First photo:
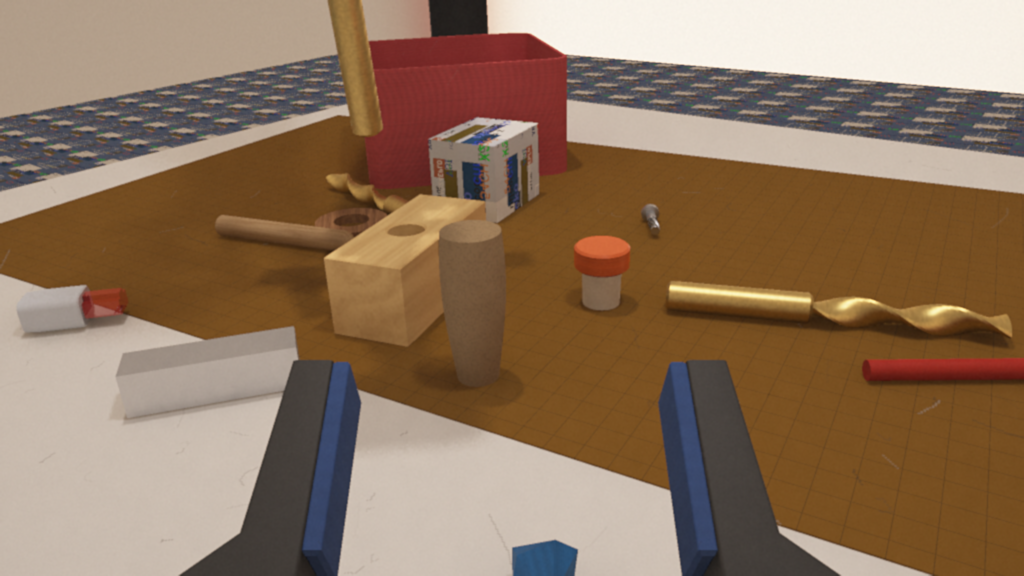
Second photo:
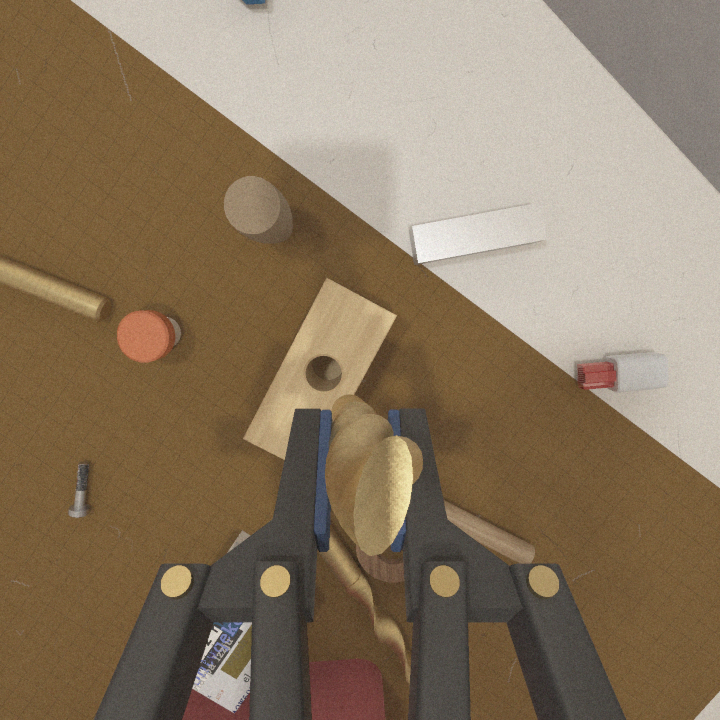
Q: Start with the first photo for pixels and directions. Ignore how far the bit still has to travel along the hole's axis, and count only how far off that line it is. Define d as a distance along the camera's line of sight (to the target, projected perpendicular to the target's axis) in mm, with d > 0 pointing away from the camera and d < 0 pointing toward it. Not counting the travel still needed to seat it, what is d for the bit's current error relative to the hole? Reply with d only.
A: 8.0

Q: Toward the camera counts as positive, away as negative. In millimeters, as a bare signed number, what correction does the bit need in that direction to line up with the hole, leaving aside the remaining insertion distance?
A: 8.0

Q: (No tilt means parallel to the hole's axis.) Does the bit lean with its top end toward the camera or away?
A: toward

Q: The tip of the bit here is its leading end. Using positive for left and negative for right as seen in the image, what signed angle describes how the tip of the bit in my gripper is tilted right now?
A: -3.4°

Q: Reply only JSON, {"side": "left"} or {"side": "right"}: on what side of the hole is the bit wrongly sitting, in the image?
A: {"side": "left"}
